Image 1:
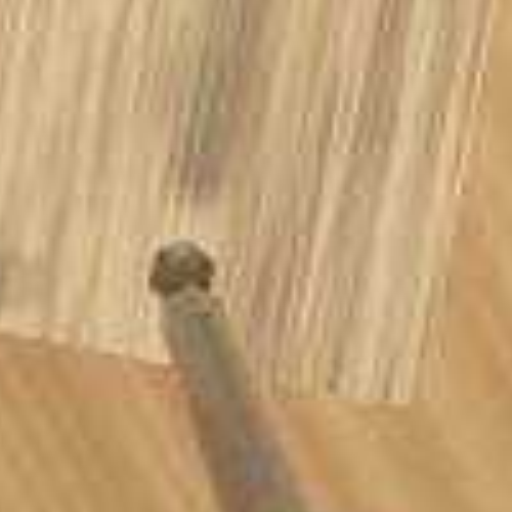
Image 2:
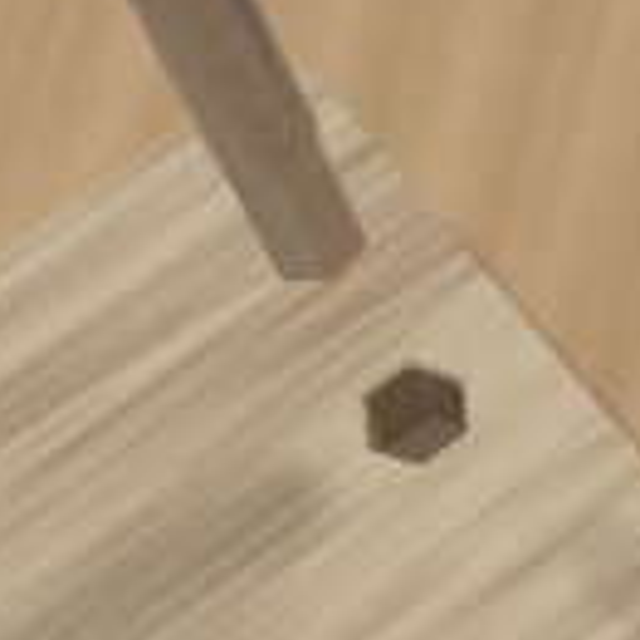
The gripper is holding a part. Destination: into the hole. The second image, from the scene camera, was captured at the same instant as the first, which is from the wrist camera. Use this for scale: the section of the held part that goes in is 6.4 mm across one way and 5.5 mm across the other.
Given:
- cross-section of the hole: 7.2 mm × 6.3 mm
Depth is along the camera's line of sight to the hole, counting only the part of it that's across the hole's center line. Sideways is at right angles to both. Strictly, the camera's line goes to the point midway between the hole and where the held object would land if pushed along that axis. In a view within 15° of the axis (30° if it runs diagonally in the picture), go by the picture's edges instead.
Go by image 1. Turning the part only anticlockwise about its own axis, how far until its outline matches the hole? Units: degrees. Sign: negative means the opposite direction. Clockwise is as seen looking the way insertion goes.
-11
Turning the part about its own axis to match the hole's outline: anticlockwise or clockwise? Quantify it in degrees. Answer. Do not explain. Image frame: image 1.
11° clockwise
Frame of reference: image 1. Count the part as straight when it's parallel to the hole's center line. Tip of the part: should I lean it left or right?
Right.
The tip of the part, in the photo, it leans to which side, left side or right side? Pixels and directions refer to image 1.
left
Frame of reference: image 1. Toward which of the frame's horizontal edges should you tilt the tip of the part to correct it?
Toward the bottom edge
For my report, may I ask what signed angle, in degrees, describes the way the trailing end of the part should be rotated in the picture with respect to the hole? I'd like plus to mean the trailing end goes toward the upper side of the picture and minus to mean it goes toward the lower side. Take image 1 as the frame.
+2°
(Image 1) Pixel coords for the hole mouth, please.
[180, 274]
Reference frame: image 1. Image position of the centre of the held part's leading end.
[190, 314]
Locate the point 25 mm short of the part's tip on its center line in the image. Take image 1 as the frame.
[218, 389]
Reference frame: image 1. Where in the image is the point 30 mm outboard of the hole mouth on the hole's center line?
[144, 343]
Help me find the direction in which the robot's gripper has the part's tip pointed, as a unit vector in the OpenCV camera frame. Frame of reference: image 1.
[-0.18, -0.05, 0.98]
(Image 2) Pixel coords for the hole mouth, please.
[414, 413]
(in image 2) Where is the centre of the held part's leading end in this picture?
[320, 247]
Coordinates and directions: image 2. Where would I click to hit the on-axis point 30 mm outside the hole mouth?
[318, 180]
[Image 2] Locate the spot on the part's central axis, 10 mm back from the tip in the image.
[266, 142]
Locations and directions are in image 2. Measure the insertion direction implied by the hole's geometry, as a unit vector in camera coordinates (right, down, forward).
[0.00, 0.40, 0.92]
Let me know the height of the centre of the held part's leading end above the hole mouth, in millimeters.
18.6
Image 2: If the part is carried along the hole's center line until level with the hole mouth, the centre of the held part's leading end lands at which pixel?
[380, 387]
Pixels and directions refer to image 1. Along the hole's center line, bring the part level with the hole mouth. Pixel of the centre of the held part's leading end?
[209, 274]
